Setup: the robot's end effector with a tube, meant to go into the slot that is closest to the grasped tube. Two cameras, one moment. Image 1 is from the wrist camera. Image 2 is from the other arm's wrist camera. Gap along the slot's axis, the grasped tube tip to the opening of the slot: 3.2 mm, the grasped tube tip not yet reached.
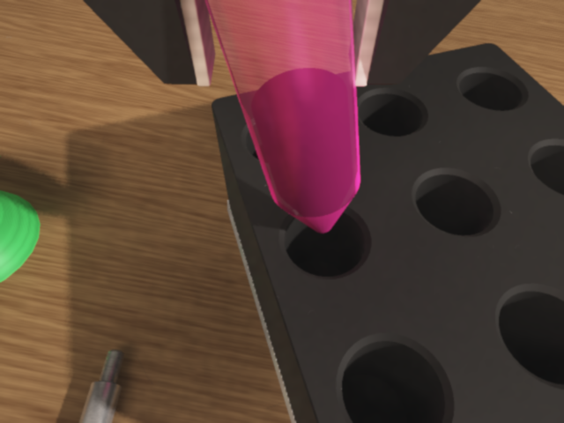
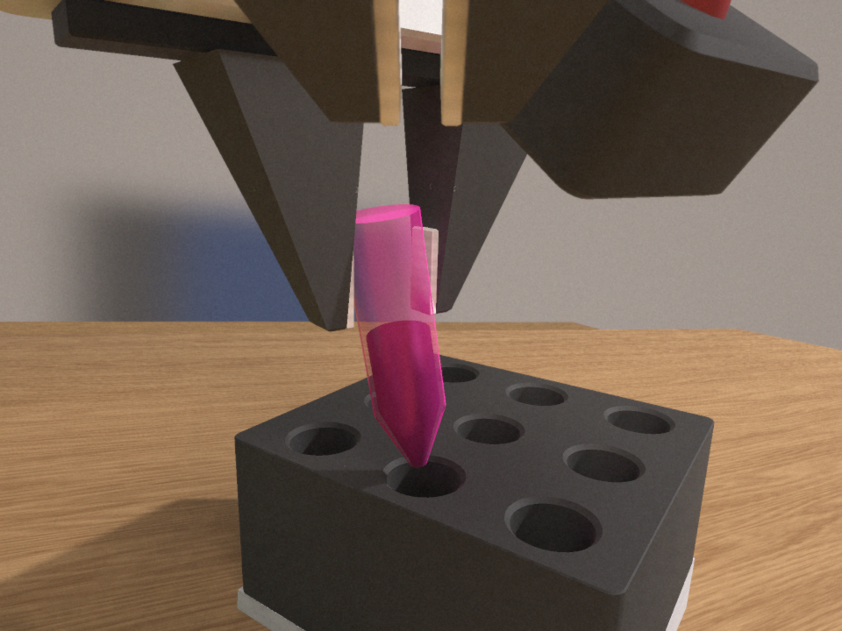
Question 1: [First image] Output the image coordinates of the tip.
[322, 224]
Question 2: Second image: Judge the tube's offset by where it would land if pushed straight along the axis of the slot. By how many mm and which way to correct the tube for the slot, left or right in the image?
1.6 mm right
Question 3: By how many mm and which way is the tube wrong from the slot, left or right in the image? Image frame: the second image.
1.6 mm left
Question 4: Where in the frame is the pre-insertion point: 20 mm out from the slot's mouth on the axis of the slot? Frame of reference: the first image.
[333, 187]
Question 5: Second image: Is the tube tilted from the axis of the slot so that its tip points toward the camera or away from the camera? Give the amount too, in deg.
6.3 degrees away
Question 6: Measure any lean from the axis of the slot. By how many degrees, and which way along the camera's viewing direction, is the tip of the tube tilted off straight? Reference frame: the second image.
6.3° away from the camera
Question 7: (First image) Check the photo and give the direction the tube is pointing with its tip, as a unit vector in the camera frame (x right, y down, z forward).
[0.19, 0.57, 0.80]
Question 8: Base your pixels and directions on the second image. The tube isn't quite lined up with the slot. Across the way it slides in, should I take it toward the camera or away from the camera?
toward
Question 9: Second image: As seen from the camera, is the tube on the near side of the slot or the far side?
far
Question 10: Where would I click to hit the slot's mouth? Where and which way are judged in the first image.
[324, 237]
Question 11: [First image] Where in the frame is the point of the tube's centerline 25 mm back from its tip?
[309, 156]
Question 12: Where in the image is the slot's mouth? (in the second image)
[423, 474]
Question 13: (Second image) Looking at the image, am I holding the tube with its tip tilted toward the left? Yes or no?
No
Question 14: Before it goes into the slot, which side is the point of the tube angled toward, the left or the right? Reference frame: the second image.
It's angled toward the right.
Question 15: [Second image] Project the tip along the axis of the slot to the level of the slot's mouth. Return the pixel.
[418, 472]
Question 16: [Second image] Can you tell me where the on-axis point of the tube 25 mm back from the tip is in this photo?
[405, 382]
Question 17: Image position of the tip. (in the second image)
[418, 462]
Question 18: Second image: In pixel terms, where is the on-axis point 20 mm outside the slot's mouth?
[425, 407]
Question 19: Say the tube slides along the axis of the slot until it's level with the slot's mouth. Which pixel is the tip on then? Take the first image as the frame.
[321, 231]
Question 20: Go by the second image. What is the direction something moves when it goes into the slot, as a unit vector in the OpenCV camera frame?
[-0.02, 0.97, 0.25]
